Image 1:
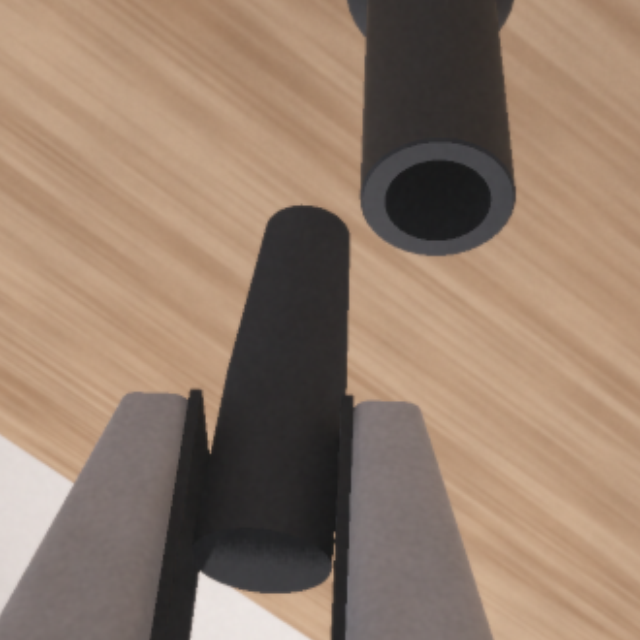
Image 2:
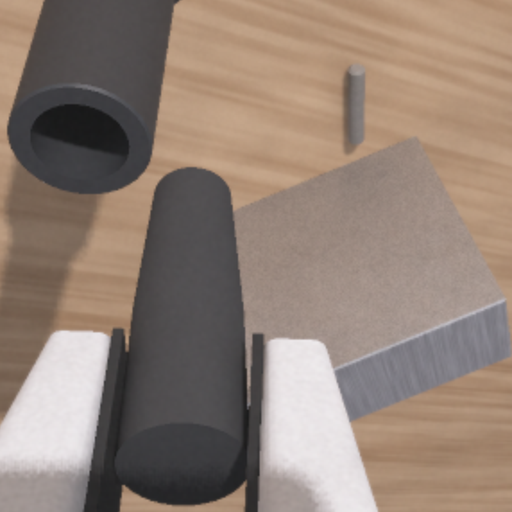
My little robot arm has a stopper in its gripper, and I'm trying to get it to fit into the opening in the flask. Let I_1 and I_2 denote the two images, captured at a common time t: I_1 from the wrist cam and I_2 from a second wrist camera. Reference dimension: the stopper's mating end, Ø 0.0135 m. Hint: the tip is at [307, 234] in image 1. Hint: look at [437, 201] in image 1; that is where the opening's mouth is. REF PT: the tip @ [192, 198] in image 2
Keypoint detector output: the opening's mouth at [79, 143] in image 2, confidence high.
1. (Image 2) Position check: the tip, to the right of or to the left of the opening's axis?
right
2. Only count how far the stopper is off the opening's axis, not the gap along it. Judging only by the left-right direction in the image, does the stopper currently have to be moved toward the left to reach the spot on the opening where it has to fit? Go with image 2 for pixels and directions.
Yes
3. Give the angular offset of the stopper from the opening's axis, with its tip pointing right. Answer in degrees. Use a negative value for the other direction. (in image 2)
-2
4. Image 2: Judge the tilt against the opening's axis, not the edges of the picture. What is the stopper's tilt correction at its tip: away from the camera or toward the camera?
The tip needs 5° toward the camera.
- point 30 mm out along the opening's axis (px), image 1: [443, 377]
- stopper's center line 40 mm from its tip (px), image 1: [266, 520]
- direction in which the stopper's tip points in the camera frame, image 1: [0.07, -0.79, 0.62]
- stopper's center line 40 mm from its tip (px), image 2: [184, 430]
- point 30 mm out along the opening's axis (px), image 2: [44, 305]
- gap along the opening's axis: 9 mm
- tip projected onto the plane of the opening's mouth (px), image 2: [197, 155]
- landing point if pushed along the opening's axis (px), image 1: [311, 188]
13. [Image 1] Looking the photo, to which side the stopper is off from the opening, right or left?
Left
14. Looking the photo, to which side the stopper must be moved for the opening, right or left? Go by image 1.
Right
